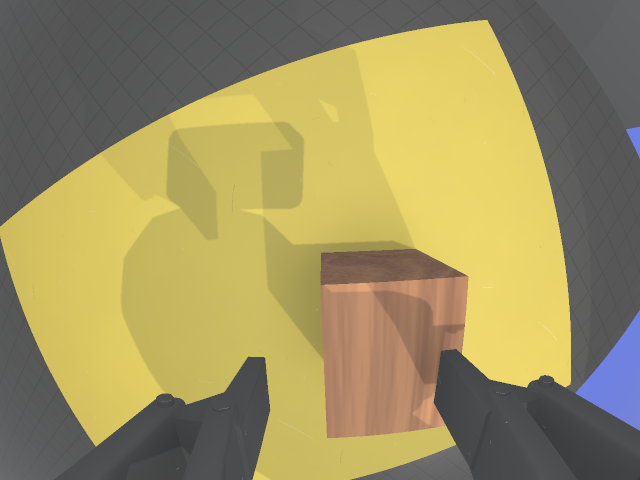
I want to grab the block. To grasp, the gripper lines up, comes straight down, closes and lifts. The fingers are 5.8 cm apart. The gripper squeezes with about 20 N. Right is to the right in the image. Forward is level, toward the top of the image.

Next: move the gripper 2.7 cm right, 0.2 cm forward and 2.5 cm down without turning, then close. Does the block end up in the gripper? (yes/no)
no

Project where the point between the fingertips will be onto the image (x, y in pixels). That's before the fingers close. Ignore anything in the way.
(414, 345)

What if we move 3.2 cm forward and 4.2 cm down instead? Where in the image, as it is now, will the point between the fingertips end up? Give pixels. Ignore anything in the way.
(347, 267)

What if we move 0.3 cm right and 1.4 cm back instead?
(360, 417)
